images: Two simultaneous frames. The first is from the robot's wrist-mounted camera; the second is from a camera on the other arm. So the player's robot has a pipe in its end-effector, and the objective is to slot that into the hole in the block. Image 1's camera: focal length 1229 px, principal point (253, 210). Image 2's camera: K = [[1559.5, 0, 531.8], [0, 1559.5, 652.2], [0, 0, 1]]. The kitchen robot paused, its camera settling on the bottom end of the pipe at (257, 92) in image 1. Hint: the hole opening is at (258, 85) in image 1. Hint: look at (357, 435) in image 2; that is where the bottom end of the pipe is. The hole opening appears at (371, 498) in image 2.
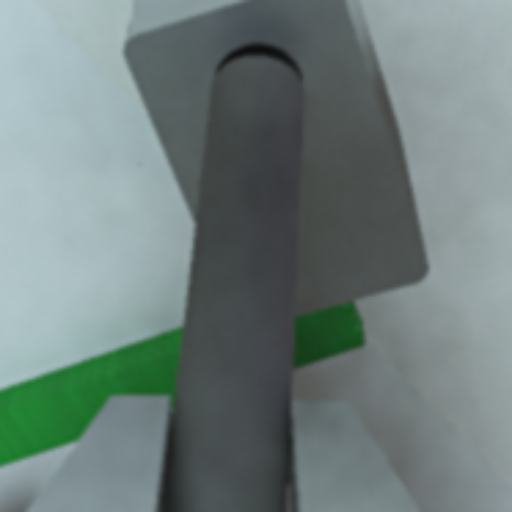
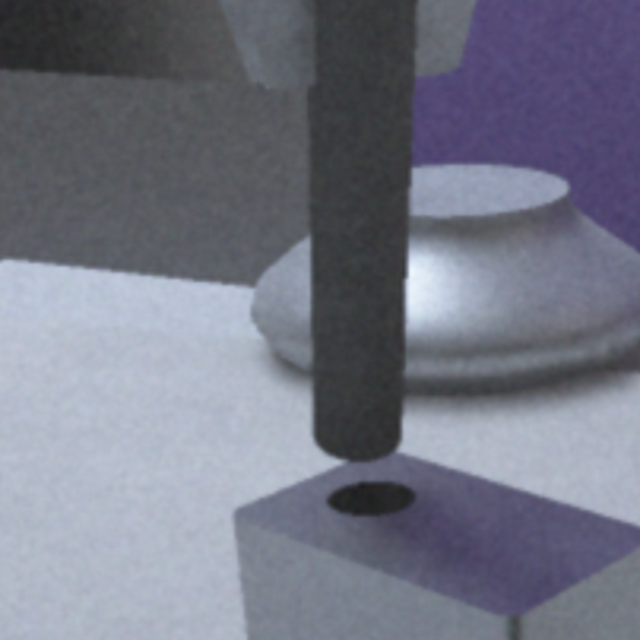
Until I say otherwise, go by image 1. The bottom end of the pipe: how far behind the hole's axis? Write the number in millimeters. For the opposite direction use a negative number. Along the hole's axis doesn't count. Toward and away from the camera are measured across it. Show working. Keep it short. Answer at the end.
Image 1: tip at (257, 92), hole at (258, 85)
Image 2: tip at (357, 435), hole at (371, 498)
Let g be the gap along the axis, d the offset away from image 1's camera, and s the offset to the right in image 1
s ≈ -0.1 mm
In image 1 it looks 1.1 mm out along the axis: 0.43 g + 0.9 d = 1.1
In image 2 it looks 9.9 mm out along the axis: 0.92 g - 0.35 d + 0.17 s = 9.9
Solving: g = 9.5 mm, d = -3.3 mm
So: -3.3

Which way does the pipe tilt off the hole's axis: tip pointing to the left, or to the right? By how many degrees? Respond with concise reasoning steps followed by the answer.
Tip at (257, 92)
50 mm back along its center line: (235, 366)
If it were straight, that would be at (257, 282)
The difference has a component of 22.4 px to the left
At about 8.42 px/mm, that's 22.4 / 8.42 = 2.7 mm
Its tail end leans asin(2.7 / 50) = 3° that way, so its tip points to the right
So: right, 3°

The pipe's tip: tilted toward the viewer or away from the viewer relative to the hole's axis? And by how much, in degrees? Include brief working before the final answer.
If it were straight, the pipe would be seen about 26° from end-on
It's seen about 42° from end-on
Its tail end leans 42 - 26 = 16° away from the viewer, so its tip points toward the viewer
So: toward, 16°
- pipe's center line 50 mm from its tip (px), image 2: (360, 134)
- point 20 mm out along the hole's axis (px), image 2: (363, 376)
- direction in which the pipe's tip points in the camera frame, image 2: [-0.09, 0.72, 0.69]
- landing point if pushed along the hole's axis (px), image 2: (361, 491)
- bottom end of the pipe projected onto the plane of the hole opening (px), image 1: (257, 65)

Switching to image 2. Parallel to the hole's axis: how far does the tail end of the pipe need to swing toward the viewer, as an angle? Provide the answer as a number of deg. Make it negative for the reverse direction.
-16

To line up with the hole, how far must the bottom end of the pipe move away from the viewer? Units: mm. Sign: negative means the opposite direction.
-3.0

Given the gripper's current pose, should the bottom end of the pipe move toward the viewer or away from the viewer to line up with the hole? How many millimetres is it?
toward, 3.0 mm
